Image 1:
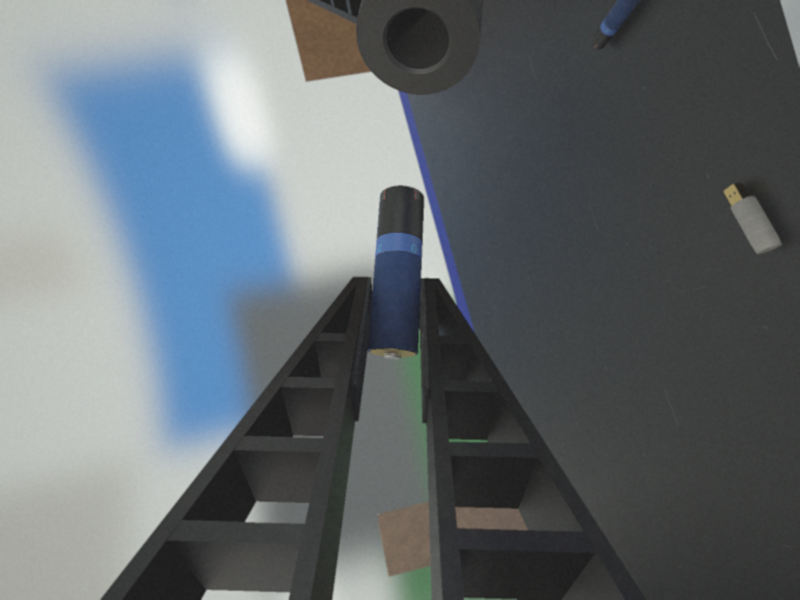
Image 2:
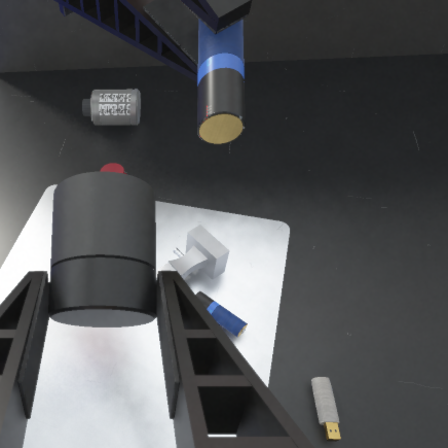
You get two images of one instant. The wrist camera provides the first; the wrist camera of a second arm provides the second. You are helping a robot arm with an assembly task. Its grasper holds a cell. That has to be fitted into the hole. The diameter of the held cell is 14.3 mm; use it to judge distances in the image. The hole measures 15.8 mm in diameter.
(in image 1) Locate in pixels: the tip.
(402, 197)
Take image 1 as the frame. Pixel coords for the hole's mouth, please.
(417, 43)
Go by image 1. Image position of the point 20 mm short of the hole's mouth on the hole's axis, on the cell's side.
(407, 104)
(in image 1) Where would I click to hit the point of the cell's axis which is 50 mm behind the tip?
(392, 353)
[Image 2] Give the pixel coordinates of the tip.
(220, 129)
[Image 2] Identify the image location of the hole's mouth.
(104, 198)
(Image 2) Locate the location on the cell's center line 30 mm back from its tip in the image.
(220, 52)
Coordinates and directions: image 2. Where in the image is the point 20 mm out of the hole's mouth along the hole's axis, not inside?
(105, 139)
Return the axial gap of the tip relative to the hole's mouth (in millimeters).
21.2 mm
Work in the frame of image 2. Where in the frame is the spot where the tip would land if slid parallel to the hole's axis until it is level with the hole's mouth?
(223, 193)
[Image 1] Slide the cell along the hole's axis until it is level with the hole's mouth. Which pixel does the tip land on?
(410, 144)
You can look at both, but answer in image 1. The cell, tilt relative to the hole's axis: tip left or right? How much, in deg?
Left, 5°
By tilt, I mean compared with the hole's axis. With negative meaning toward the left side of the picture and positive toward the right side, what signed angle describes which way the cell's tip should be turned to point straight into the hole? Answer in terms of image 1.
+5°
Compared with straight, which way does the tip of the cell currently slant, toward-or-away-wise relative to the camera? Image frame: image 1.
Toward the camera
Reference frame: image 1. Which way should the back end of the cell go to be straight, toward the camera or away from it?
Toward the camera, by 3°.
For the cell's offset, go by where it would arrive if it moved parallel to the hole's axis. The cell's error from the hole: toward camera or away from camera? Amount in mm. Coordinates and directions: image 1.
Away from camera, 35.5 mm.
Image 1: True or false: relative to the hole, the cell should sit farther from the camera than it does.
False
